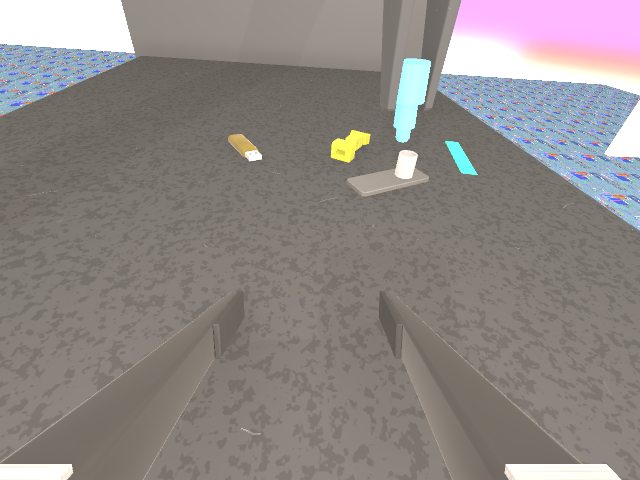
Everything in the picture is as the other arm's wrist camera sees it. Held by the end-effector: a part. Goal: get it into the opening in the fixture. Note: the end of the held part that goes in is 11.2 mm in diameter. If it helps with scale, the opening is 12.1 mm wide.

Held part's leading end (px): (402,140)

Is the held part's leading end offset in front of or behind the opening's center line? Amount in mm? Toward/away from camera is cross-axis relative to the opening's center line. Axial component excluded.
Hard to tell from this view: somewhere between 9.0 mm in front and 1.0 mm behind. I'd look again from closer, or from another side.

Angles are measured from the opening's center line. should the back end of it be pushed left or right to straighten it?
right

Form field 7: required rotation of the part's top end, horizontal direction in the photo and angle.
Right, 4.9°
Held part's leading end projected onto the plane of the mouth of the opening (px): (398,154)
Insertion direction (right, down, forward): [-0.07, 0.78, 0.62]
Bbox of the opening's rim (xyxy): [401, 150, 415, 156]
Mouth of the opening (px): (408,153)
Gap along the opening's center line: 12.1 mm
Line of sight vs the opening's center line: 69.0°
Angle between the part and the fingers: 8.7°
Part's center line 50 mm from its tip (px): (411,72)
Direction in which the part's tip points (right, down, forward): [0.02, 0.78, 0.62]
